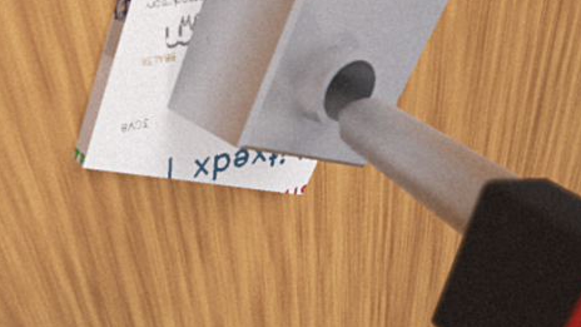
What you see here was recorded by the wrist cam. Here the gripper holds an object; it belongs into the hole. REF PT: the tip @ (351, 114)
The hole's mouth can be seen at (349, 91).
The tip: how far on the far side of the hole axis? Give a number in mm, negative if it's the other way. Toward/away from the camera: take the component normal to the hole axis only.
-3
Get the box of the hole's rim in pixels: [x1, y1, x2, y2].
[323, 60, 375, 121]
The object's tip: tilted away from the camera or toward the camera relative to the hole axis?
Away
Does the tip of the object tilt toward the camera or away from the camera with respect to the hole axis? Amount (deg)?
Away, 18.3 degrees
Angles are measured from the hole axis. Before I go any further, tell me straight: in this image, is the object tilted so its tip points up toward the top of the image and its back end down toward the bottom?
Yes
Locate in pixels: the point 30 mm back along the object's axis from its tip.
(439, 172)
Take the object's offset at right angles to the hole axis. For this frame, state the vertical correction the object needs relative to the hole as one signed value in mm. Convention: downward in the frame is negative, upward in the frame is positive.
+4 mm
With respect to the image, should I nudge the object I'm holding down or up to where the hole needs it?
up
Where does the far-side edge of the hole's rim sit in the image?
(369, 99)
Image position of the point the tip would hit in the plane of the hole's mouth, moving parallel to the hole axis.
(331, 106)
